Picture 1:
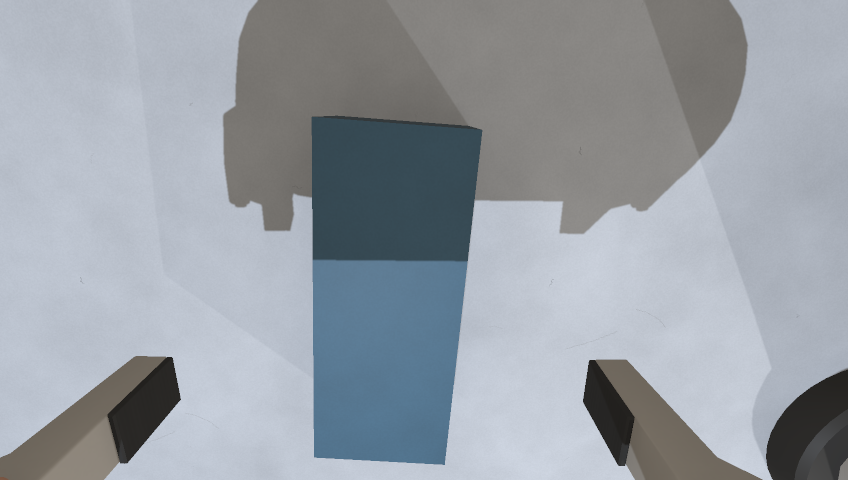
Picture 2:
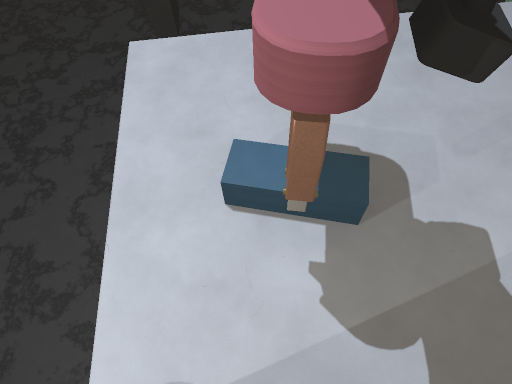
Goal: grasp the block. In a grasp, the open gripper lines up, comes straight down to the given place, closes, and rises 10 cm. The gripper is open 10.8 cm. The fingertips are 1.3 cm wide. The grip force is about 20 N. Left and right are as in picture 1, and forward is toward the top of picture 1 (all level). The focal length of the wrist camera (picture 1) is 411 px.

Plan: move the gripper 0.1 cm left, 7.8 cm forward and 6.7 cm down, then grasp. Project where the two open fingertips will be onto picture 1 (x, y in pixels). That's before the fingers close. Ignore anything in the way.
(239, 80) and (537, 83)

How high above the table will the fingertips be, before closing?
1.2 cm

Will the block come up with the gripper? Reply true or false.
false

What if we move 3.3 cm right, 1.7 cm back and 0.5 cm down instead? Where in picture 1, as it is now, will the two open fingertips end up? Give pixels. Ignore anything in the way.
(312, 419) and (685, 421)

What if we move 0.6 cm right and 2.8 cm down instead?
(244, 325) and (571, 328)

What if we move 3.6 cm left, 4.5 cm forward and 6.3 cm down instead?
(156, 173) and (442, 176)

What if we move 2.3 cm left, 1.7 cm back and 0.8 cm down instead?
(126, 411) and (492, 413)
